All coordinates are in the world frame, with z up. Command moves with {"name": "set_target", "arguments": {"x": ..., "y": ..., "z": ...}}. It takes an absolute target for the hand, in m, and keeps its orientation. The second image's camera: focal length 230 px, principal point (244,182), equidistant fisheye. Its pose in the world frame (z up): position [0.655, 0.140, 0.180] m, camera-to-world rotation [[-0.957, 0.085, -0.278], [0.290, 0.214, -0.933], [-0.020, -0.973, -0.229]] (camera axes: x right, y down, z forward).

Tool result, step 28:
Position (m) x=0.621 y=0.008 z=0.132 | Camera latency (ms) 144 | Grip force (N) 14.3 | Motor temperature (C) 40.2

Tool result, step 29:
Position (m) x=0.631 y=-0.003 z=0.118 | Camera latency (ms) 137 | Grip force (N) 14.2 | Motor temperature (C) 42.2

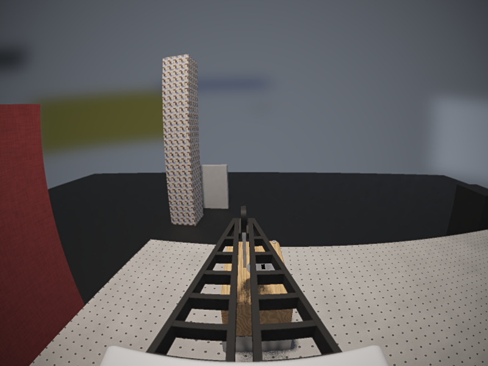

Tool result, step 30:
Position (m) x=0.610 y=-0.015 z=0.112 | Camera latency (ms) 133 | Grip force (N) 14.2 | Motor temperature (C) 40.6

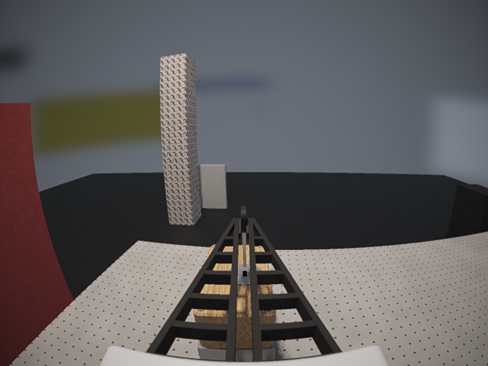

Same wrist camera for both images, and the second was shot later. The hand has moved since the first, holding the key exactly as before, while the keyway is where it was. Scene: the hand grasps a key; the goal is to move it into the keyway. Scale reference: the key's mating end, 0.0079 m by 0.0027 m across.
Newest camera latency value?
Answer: 133 ms

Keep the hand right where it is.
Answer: {"name": "set_target", "arguments": {"x": 0.610, "y": -0.015, "z": 0.112}}

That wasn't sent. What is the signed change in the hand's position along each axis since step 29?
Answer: x=-0.021 y=-0.012 z=-0.006
